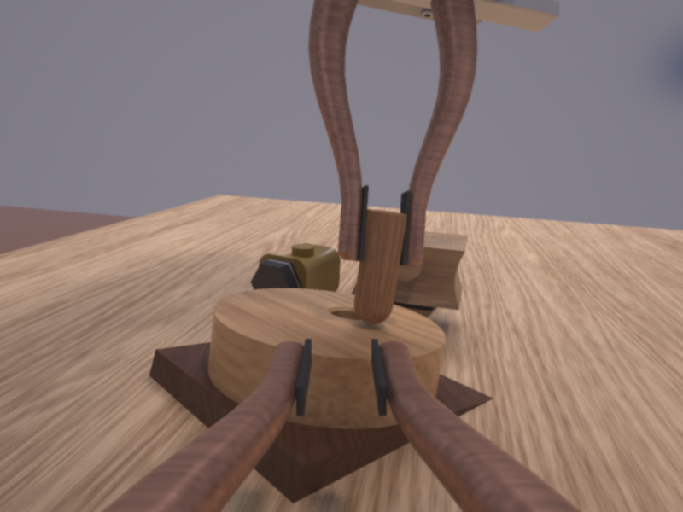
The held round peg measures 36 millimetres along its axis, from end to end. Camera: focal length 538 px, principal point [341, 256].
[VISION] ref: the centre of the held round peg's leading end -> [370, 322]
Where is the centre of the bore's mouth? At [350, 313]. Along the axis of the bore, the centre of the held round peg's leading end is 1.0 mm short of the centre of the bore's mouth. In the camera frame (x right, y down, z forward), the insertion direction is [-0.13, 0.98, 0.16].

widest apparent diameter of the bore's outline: 39 px
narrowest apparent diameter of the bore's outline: 10 px
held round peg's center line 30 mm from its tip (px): [384, 229]
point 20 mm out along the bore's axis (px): [358, 255]
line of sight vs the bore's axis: 75°
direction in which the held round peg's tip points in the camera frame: [-0.13, 0.98, 0.16]
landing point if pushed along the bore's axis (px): [370, 325]
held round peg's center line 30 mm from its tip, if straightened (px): [384, 229]

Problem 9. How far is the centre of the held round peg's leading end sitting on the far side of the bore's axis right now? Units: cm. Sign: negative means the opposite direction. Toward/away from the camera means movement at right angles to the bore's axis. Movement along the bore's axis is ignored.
-1.2
